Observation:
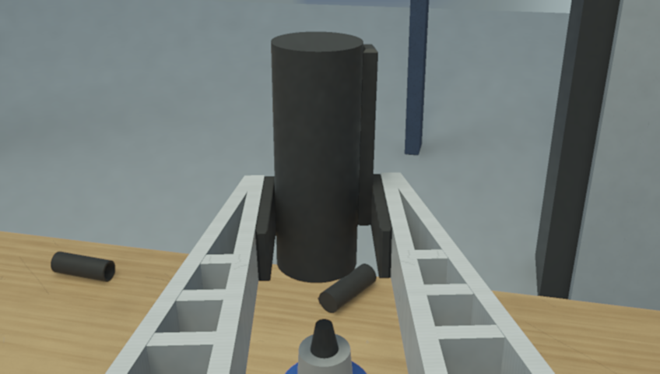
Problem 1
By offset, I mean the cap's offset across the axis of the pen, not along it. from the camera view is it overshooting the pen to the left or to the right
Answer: to the left

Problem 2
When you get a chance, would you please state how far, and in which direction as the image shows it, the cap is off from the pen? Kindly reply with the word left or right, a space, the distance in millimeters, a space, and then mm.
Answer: left 1.1 mm

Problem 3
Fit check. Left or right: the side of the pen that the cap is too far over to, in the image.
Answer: Left

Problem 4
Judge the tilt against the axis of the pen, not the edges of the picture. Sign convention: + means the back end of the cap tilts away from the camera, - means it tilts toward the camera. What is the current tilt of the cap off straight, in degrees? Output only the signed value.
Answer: +2

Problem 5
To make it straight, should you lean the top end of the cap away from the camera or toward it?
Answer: toward

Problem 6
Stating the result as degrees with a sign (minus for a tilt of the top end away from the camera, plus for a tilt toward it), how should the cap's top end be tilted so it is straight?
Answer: +2°
